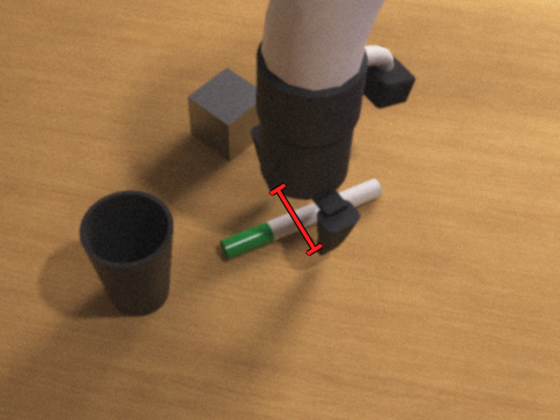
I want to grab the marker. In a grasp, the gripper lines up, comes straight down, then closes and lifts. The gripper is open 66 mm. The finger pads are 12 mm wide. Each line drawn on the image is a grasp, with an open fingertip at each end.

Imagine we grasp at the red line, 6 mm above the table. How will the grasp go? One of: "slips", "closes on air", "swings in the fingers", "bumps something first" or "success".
success
